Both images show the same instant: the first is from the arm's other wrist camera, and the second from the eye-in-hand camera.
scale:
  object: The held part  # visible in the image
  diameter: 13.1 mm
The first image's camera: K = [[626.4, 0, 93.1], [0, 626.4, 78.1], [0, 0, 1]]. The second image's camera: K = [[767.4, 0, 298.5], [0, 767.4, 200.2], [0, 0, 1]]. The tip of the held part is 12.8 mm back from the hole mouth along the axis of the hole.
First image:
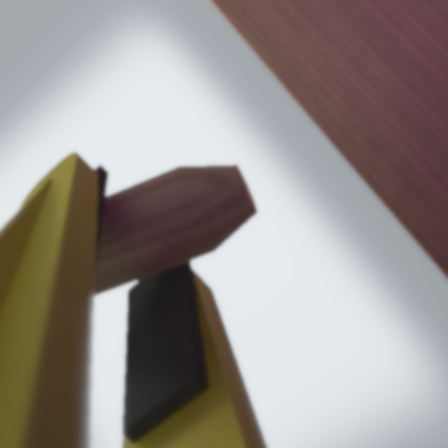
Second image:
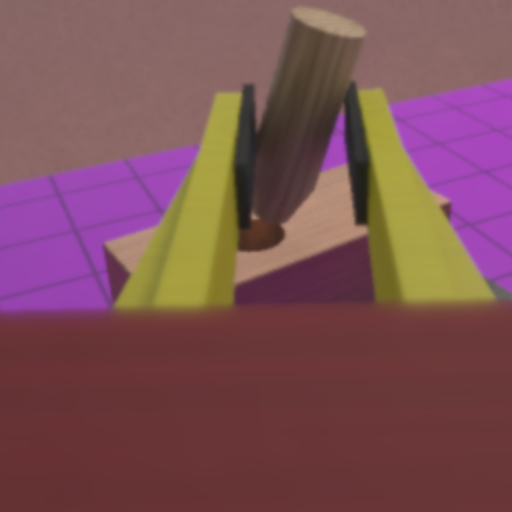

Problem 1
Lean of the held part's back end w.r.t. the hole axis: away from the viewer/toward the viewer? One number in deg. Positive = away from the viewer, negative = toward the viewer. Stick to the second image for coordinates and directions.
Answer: -1

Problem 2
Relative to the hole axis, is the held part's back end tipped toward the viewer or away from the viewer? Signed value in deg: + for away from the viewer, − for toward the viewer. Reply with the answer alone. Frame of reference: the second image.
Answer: -1

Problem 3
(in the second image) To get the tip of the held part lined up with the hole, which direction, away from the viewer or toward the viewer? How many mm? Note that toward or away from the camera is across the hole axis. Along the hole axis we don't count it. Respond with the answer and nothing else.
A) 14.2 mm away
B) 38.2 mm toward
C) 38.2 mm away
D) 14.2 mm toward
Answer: A

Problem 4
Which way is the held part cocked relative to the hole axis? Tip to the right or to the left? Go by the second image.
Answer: left

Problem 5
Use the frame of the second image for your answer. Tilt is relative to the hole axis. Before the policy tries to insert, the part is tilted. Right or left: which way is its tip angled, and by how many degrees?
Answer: Left, 17 degrees
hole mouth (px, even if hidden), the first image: (320, 121)
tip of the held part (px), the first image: (247, 188)
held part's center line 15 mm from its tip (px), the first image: (151, 225)
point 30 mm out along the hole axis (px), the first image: (178, 231)
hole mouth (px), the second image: (253, 234)
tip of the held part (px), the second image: (270, 213)
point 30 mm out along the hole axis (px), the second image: (245, 102)
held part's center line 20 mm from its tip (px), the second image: (299, 119)
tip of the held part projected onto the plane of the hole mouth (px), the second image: (273, 270)
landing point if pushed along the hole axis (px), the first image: (321, 131)

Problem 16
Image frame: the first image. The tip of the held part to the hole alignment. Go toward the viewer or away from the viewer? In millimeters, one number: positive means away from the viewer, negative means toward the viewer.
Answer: 14.6

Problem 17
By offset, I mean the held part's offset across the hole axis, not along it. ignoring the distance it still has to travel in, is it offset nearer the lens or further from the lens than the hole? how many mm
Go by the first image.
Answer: nearer the lens, 14.6 mm

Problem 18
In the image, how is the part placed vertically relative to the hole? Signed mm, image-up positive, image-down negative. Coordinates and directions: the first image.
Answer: -1.2 mm

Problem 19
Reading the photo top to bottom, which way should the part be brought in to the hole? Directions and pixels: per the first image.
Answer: Toward the top

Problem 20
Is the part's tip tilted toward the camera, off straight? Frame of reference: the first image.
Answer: No.

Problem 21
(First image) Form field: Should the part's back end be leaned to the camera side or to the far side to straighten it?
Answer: The back end should be leaned 7° to the far side.

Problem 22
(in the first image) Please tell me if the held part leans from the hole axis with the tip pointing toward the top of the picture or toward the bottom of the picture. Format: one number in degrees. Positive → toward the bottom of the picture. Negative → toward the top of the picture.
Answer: 16

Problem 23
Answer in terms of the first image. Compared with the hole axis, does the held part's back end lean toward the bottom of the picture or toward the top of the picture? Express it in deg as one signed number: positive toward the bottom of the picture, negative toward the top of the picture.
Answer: -16
